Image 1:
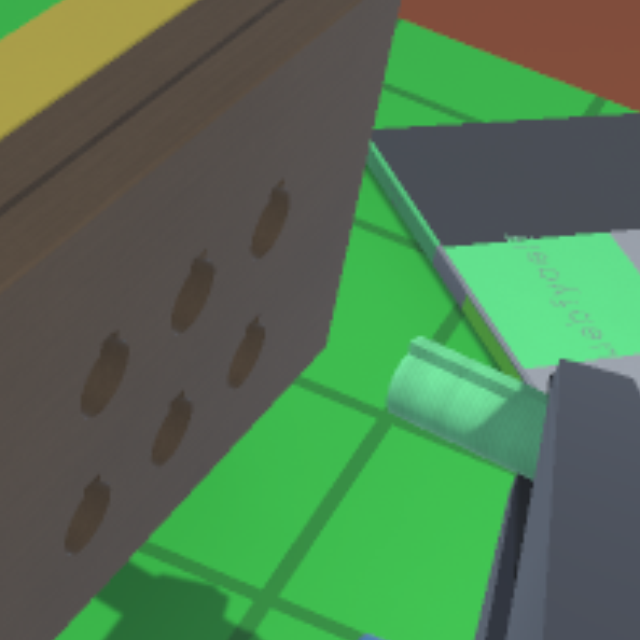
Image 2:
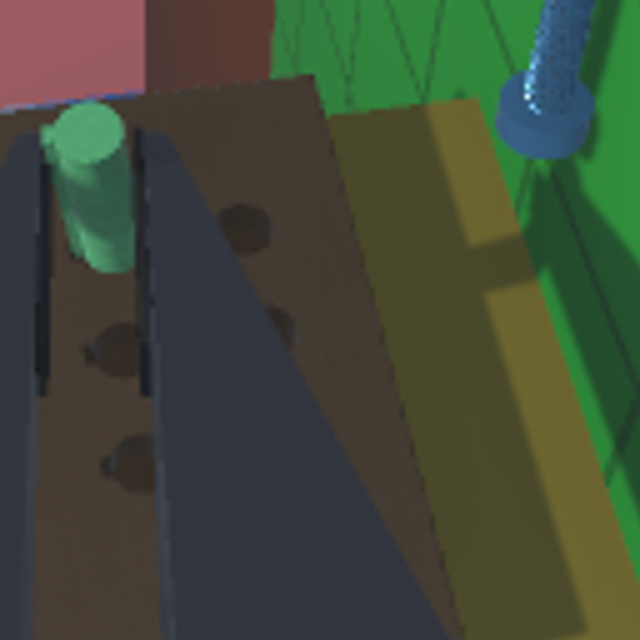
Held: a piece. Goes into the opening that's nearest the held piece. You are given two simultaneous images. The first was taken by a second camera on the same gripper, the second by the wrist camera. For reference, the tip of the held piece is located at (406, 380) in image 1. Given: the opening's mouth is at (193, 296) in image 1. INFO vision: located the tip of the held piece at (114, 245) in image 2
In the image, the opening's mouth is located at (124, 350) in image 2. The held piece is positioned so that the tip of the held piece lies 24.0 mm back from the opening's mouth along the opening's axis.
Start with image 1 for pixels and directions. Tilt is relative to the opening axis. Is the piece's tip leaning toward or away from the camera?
It's leaning away from the camera.

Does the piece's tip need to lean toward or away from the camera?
It needs to lean toward the camera.

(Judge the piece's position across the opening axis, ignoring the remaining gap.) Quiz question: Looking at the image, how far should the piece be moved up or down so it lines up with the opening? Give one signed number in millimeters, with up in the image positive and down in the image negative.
-1.5 mm

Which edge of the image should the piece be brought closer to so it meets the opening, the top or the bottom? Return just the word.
bottom

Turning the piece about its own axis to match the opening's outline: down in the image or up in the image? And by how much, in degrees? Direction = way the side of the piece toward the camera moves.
down, 7°

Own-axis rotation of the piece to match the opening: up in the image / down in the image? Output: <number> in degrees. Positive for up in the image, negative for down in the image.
-7
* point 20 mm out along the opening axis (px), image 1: (363, 376)
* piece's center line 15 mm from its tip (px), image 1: (533, 439)
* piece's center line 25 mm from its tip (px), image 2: (92, 150)
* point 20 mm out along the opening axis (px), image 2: (122, 273)
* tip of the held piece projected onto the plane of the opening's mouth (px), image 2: (117, 340)
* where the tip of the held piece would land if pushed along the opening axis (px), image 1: (201, 284)
